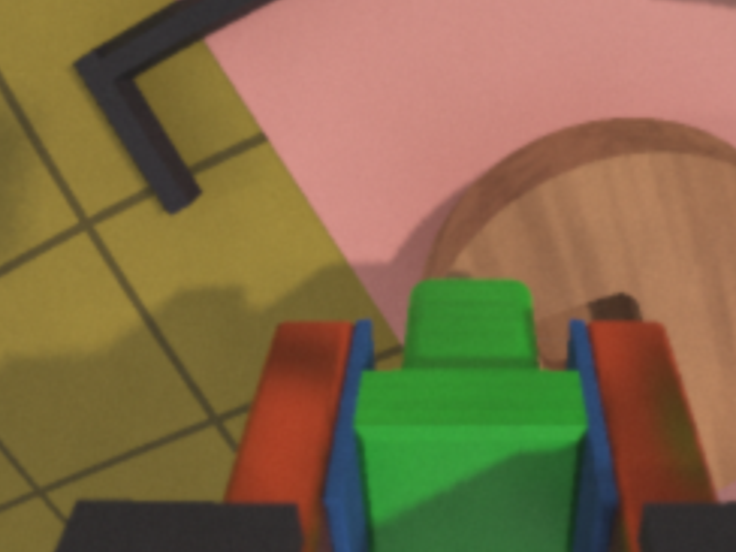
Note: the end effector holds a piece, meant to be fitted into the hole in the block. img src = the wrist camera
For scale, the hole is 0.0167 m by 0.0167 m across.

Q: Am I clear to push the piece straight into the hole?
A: No. Tilt the piece's tail end 5° to the right, pivoting on its tip. Roll it 19° anticlockwise, as seen from its tail end. Shift the piece 16.3 mm to the right and 15.8 mm further from the camera. Then push it straight in.
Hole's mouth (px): (594, 349)
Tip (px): (470, 331)
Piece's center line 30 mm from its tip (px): (470, 487)
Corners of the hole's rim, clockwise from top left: (526, 323), (634, 287), (657, 374), (557, 407)
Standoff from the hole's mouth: 10.8 mm
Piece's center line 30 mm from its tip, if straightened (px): (495, 479)
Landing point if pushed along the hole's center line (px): (464, 292)
